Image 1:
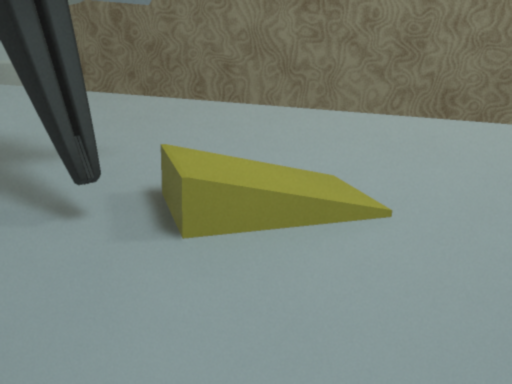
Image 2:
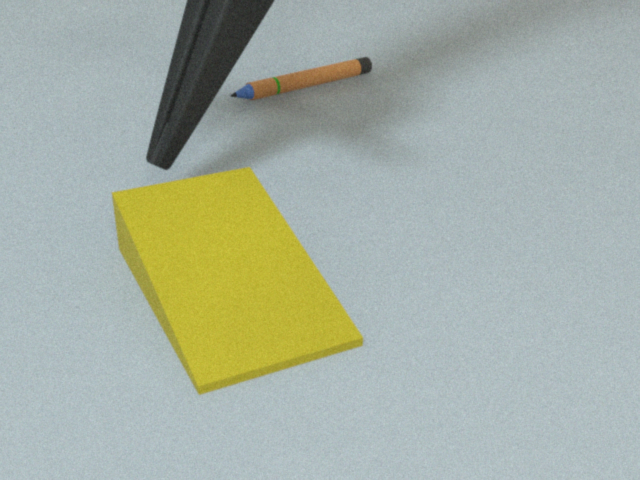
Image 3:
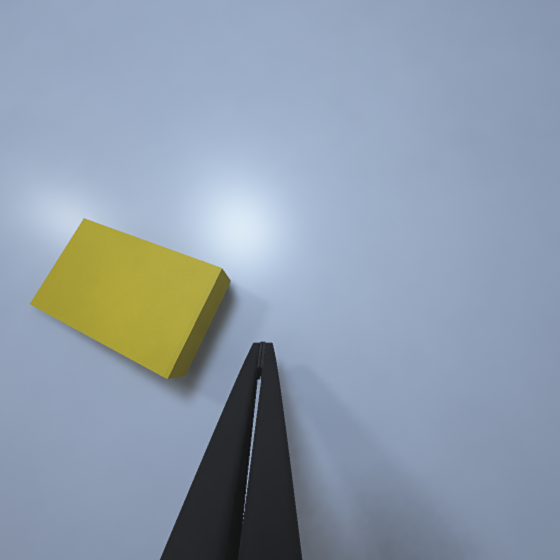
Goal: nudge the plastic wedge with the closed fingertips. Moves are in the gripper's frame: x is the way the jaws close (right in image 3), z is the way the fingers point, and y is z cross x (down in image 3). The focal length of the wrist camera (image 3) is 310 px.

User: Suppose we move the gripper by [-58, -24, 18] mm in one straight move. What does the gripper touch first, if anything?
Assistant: The plastic wedge

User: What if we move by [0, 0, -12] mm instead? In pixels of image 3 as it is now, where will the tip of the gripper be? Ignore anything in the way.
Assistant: [261, 365]

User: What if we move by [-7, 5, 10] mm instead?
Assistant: [249, 344]
